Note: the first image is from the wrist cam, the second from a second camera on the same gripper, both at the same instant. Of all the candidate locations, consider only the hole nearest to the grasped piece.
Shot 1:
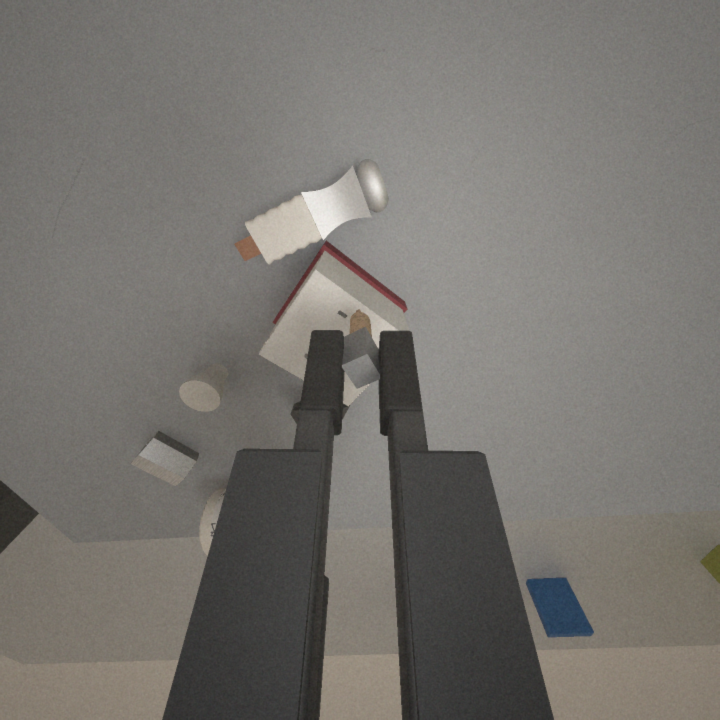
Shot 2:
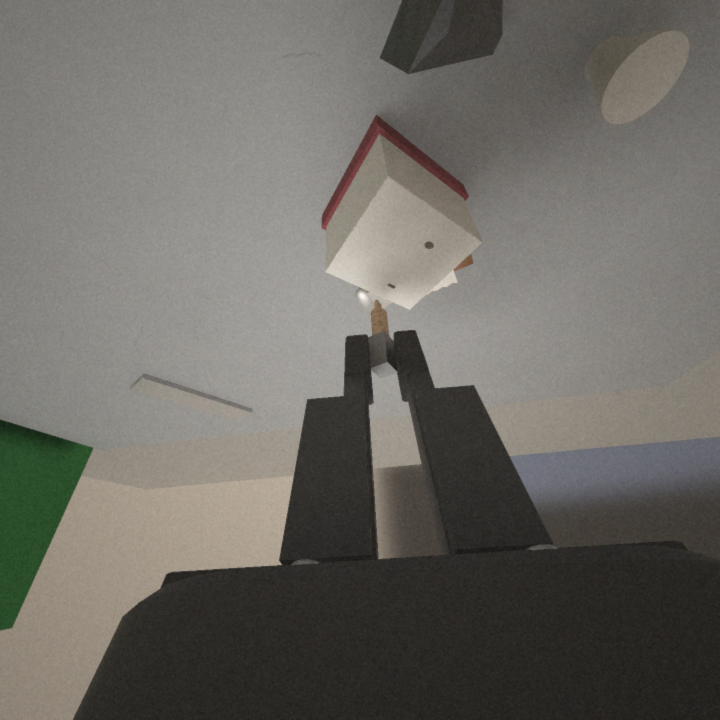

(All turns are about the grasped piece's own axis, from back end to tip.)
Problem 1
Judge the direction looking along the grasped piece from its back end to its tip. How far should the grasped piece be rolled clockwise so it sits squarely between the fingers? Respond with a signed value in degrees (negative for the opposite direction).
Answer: 28.1

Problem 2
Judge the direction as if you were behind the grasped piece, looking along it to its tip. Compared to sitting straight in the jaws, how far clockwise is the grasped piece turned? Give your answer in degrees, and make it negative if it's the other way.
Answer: -28.1

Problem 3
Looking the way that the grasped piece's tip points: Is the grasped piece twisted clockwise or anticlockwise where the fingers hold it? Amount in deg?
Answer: Anticlockwise, 28.1°
